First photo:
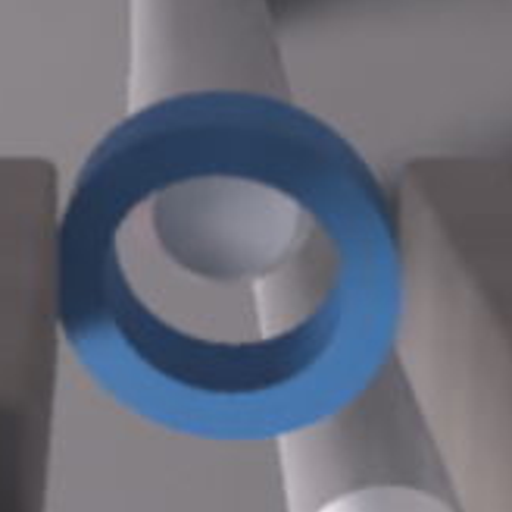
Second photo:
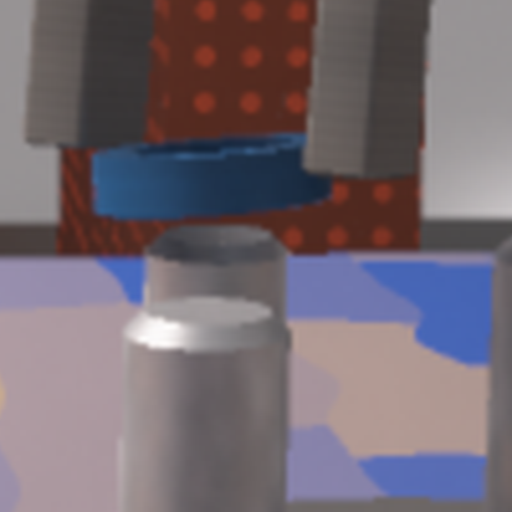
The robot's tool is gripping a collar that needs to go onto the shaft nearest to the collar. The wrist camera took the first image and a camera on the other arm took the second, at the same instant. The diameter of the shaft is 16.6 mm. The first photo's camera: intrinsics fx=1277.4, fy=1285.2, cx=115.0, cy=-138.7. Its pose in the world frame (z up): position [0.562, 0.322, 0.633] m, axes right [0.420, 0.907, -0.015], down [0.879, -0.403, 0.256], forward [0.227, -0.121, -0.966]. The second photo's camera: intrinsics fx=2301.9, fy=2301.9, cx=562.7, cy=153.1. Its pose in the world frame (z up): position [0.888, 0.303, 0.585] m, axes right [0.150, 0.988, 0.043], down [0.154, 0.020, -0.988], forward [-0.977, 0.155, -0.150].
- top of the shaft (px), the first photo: (224, 214)
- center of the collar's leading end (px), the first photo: (226, 242)
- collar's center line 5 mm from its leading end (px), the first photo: (224, 274)
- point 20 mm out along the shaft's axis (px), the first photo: (243, 360)
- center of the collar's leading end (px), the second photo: (215, 204)
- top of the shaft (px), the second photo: (217, 234)
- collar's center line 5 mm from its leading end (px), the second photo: (212, 161)
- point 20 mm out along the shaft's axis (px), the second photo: (220, 65)
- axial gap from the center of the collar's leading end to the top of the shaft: 3.6 mm
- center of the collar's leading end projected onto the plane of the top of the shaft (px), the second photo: (215, 234)
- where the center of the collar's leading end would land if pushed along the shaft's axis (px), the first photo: (224, 219)

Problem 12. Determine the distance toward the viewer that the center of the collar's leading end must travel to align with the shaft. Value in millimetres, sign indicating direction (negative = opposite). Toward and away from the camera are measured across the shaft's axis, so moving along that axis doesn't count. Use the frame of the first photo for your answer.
0.5

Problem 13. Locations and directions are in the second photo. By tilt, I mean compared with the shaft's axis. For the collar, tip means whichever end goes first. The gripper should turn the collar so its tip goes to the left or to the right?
So the tip goes to the left.

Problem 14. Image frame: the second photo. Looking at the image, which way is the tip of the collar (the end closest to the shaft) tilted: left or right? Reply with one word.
right
